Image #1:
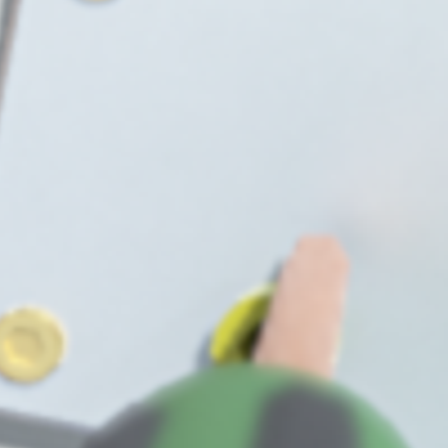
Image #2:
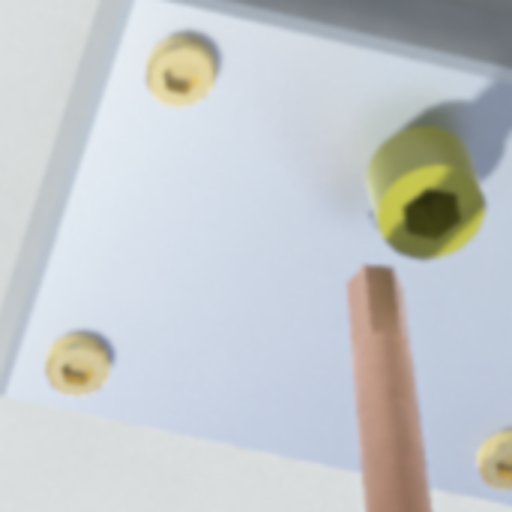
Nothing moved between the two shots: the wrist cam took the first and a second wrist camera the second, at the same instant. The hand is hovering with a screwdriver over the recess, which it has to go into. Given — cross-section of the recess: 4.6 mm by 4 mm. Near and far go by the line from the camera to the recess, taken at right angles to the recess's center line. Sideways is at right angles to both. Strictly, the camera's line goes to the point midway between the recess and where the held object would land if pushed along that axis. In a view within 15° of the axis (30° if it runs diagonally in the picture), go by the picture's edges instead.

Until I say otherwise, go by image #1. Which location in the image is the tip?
(318, 261)
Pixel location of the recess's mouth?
(270, 351)
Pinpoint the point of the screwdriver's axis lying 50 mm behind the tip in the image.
(287, 396)
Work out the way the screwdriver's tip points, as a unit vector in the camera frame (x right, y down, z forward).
[-0.08, -0.11, 0.99]
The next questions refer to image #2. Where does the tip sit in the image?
(374, 284)
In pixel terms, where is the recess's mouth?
(431, 213)
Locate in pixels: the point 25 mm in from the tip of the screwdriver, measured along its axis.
(395, 479)
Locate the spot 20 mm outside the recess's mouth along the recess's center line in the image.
(479, 368)
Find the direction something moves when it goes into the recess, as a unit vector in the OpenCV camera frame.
[0.04, -0.62, 0.79]
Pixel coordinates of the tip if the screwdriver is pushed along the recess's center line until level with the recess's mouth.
(373, 282)
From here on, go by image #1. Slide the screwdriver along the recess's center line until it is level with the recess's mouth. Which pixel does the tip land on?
(318, 260)
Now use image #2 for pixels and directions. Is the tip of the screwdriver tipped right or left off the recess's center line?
Right
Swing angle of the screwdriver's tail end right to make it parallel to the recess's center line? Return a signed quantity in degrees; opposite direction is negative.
4
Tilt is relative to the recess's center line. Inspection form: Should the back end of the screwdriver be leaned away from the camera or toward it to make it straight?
The back end should be leaned 3° away from the camera.
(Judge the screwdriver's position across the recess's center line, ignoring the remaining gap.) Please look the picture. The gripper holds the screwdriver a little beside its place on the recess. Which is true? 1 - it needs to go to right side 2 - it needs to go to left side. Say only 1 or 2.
1
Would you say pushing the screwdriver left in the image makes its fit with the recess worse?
Yes
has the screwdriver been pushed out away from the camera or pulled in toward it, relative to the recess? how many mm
pushed out away from the camera, 4 mm
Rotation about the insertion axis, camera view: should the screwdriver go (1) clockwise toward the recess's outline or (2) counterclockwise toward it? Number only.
1
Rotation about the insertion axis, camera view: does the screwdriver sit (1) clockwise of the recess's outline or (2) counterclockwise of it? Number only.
2
